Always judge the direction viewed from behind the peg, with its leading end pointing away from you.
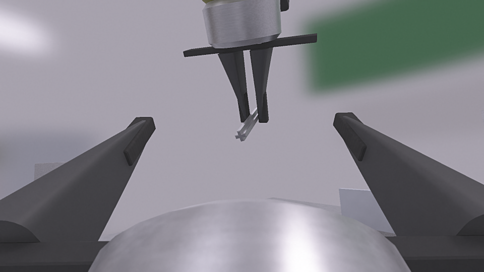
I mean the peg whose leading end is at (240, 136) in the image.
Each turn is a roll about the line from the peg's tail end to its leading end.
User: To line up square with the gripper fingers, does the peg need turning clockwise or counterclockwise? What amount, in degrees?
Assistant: 15° counterclockwise
